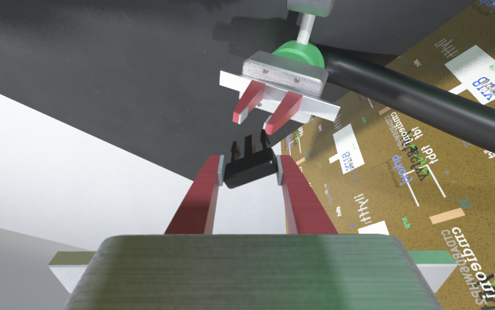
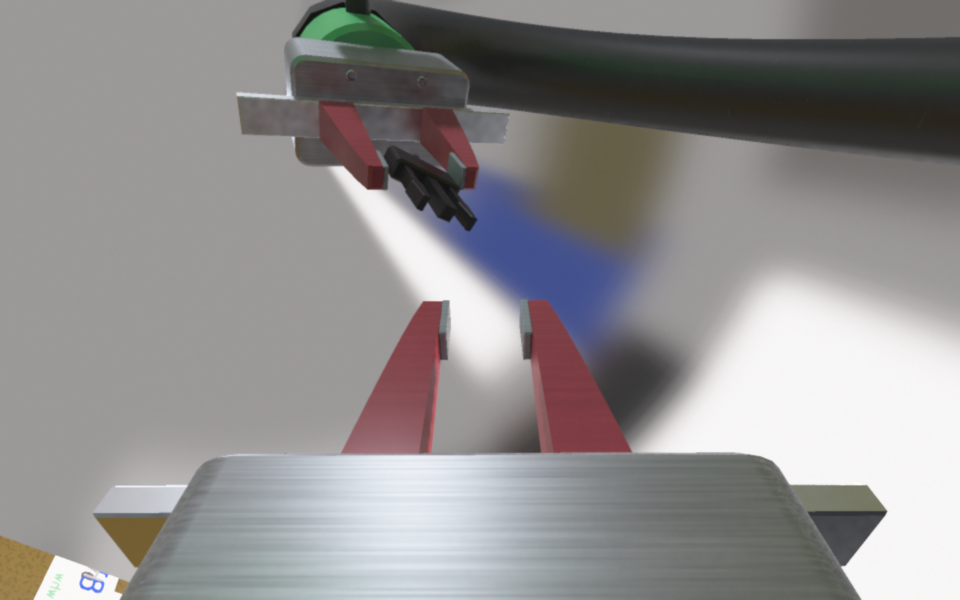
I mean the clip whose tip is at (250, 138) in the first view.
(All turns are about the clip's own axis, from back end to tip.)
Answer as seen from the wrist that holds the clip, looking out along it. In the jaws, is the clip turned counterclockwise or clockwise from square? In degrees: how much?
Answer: 25° counterclockwise
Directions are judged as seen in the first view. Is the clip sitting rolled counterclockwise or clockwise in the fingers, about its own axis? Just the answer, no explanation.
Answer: Counterclockwise
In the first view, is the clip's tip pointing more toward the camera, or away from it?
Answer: Away
